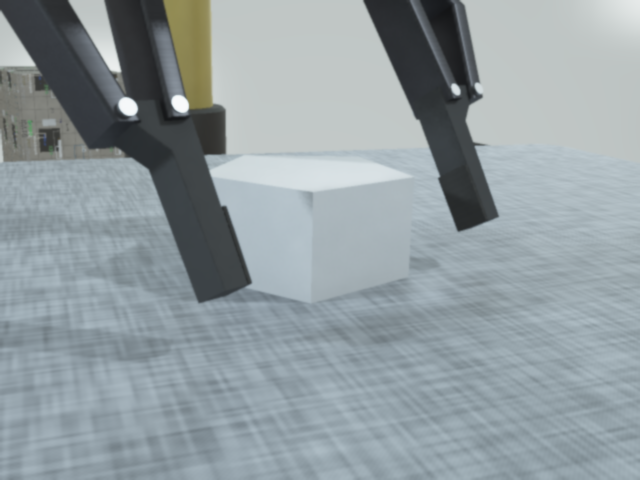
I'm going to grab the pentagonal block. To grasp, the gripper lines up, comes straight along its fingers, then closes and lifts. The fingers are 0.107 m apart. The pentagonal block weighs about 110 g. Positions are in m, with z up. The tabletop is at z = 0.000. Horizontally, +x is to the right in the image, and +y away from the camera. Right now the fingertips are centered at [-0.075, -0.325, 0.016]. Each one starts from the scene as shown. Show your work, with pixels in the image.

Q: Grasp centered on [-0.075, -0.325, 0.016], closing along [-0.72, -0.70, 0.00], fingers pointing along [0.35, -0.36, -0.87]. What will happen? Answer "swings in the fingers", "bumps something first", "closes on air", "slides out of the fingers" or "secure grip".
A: Open fingertips: [239, 289] and [471, 226]
Their height above the table: 0.016 m
Way in: clear.
The fingers overlap it by 0.027 m from their tips.
Width at the pads: 0.047 m
Once gripped, the pads press on it about 20° from head-on.
Weight: about 110 g
Center of mass: [305, 219]
The pads can hold that.
Answer: secure grip

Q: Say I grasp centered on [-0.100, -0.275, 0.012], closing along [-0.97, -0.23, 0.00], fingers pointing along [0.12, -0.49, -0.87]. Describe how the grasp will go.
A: Open fingertips: [156, 229] and [431, 219]
Their height above the table: 0.012 m
Way in: clear.
The fingers overlap it by 0.030 m from their tips.
Width at the pads: 0.059 m
Once gripped, the pads press on it about 20° from head-on.
Weight: about 110 g
Center of mass: [305, 219]
The pads can hold that.
Answer: It's held firmly, and lifts cleanly.

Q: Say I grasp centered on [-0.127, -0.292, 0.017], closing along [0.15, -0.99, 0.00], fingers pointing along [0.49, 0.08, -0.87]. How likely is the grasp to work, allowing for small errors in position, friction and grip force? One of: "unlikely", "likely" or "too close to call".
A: Open fingertips: [219, 190] and [227, 266]
Their height above the table: 0.017 m
Way in: clear.
The fingers overlap it by 0.020 m from their tips.
They meet a corner or a slope.
That's too steep for friction to hold.
Answer: unlikely

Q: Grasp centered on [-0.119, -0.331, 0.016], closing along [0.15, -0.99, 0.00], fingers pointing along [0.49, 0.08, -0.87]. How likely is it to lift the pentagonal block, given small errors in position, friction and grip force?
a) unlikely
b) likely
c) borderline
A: Open fingertips: [227, 216] and [241, 323]
Their height above the table: 0.016 m
Way in: a finger hits the pentagonal block at [228, 183].
Answer: a

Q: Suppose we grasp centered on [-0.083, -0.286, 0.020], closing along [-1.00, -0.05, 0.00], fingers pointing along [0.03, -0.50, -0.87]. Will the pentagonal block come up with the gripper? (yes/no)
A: Open fingertips: [198, 209] and [490, 212]
Their height above the table: 0.020 m
Way in: clear.
The fingers overlap it by 0.022 m from their tips.
Width at the pads: 0.066 m
Once gripped, the pads press on it about 20° from head-on.
Weight: about 110 g
Center of mass: [305, 219]
The pads can hold that.
Answer: yes

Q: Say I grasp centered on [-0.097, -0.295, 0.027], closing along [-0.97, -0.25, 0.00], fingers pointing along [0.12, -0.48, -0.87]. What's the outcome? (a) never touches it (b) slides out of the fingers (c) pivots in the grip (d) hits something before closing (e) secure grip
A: Open fingertips: [149, 204] and [447, 195]
Their height above the table: 0.027 m
Way in: clear.
The fingers overlap it by 0.015 m from their tips.
Width at the pads: 0.070 m
Once gripped, the pads press on it about 5° from head-on.
Weight: about 110 g
Center of mass: [305, 219]
The pads can hold that.
Answer: e
